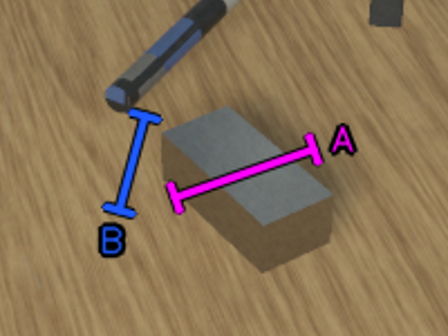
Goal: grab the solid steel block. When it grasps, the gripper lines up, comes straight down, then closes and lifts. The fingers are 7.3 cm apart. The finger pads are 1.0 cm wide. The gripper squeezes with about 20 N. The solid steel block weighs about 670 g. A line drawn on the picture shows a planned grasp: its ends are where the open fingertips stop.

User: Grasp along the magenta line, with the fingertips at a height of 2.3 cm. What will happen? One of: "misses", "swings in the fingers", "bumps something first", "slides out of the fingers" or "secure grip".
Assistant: secure grip
